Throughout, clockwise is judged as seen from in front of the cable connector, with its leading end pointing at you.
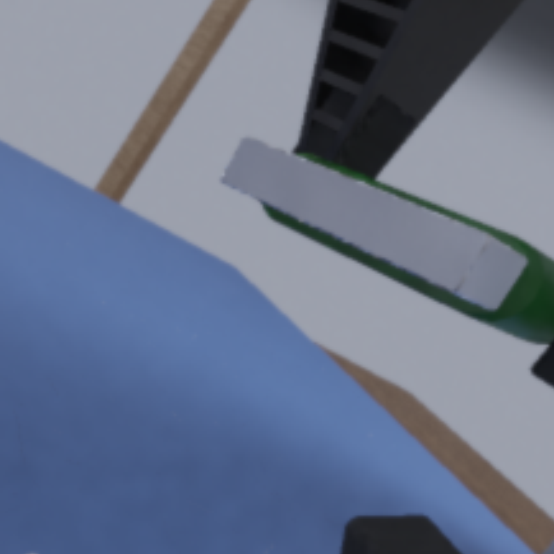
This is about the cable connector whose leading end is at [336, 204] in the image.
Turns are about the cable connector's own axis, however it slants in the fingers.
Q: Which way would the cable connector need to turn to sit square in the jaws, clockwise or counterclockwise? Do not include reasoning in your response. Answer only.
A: clockwise
